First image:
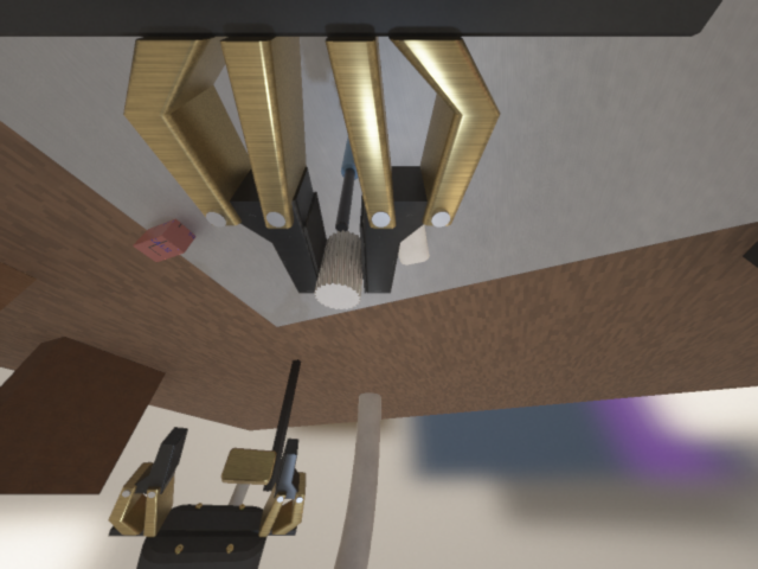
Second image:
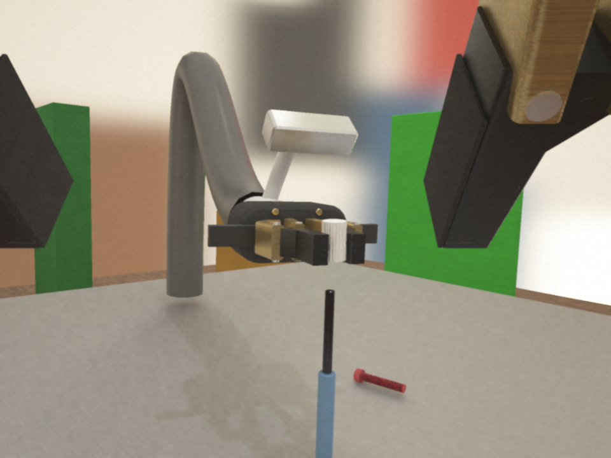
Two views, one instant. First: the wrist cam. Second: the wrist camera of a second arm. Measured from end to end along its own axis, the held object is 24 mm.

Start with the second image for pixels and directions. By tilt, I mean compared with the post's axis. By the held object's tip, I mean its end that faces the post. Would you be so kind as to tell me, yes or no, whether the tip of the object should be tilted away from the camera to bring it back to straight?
No
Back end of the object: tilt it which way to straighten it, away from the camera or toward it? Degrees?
Away from the camera, 3°
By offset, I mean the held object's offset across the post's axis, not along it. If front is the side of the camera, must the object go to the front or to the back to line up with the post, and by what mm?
To the front, 6.5 mm.
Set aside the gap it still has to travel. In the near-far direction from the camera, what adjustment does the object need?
Move it nearer the camera.
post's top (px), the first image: [341, 228]
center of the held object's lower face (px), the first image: [346, 245]
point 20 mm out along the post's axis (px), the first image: [336, 259]
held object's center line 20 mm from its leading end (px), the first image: [339, 287]
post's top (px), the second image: [330, 290]
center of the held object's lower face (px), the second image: [333, 259]
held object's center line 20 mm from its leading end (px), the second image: [334, 227]
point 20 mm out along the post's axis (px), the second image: [331, 257]
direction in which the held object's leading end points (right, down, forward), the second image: [-0.01, 0.99, 0.16]
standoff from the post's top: 17.8 mm
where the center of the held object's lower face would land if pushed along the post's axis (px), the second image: [332, 288]
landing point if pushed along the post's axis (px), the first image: [349, 218]
